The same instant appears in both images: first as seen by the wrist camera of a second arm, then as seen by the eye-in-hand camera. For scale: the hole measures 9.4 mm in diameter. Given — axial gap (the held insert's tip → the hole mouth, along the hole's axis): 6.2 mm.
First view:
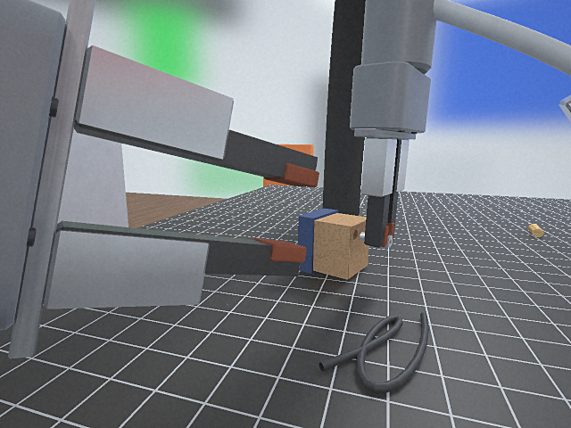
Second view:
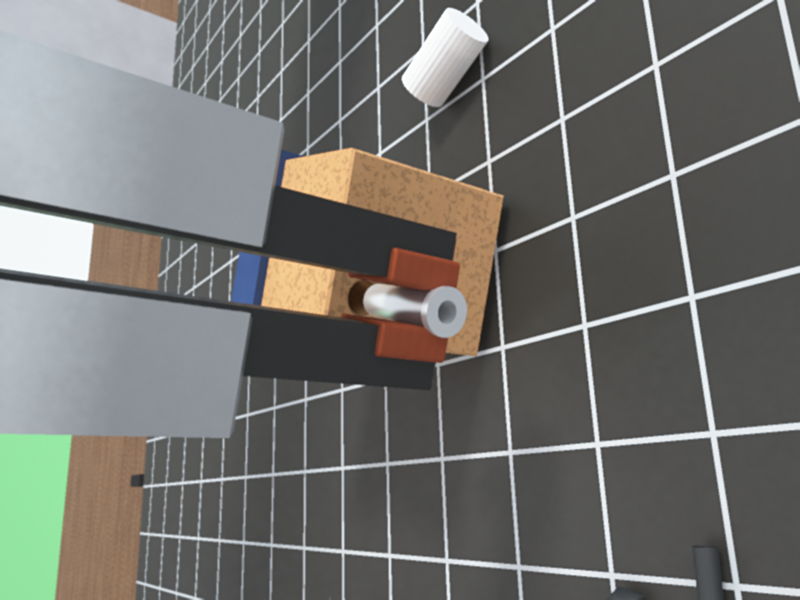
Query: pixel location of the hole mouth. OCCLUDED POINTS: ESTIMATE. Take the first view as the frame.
[355, 235]

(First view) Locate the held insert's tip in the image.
[361, 236]

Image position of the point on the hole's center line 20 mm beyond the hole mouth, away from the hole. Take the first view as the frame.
[375, 238]

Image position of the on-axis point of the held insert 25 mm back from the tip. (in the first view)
[387, 240]

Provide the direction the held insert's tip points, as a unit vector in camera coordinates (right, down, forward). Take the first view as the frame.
[-0.81, -0.13, 0.58]

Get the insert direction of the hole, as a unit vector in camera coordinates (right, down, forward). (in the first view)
[-0.81, -0.12, 0.58]

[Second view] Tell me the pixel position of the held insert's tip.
[377, 300]

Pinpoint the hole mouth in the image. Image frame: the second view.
[364, 298]

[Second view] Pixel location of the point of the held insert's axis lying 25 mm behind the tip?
[438, 310]

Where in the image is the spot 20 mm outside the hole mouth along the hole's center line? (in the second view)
[409, 305]

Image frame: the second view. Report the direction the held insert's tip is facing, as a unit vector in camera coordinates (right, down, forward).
[-0.57, -0.09, 0.82]

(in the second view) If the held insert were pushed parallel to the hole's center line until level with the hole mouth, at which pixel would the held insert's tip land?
[364, 298]

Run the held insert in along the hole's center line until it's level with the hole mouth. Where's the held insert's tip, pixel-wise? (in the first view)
[355, 235]

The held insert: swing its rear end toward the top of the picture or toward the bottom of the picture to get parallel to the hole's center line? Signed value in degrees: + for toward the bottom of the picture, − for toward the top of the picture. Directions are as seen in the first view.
0

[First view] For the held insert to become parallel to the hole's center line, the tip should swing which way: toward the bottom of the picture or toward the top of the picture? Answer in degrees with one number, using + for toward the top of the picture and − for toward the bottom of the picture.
0

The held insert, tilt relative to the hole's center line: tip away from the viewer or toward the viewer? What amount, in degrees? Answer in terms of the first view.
0 degrees
